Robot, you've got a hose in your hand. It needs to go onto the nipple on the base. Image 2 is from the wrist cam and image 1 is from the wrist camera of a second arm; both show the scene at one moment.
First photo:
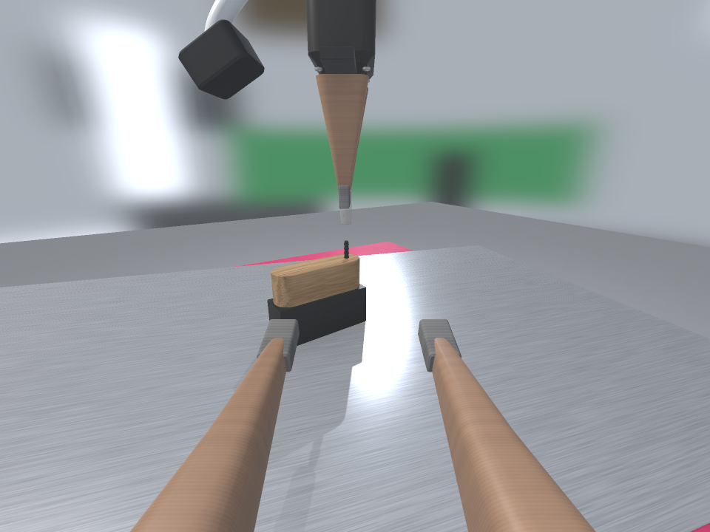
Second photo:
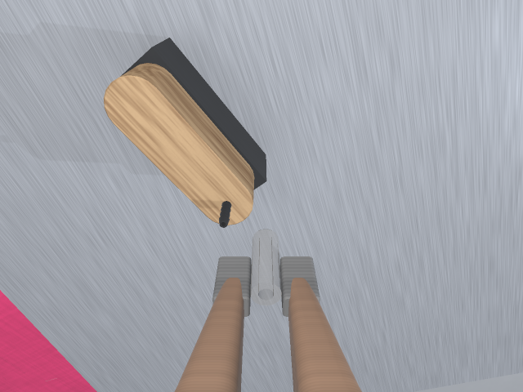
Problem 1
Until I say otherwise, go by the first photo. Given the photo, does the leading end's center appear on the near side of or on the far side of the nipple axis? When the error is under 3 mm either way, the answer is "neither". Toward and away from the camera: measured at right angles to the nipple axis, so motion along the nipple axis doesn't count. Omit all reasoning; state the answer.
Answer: far side
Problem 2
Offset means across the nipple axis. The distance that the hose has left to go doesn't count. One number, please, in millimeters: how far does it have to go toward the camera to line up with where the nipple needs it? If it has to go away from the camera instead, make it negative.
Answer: +16 mm
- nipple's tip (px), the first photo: (346, 240)
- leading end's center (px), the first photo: (346, 223)
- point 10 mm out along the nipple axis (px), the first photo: (346, 228)
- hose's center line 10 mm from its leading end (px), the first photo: (345, 211)
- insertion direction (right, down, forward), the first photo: [0.00, 0.94, 0.33]
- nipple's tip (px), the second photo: (223, 224)
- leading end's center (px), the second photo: (265, 239)
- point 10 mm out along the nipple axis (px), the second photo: (220, 240)
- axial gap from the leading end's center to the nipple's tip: 0.010 m
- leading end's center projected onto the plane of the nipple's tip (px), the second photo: (265, 222)
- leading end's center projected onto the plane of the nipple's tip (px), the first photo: (346, 236)
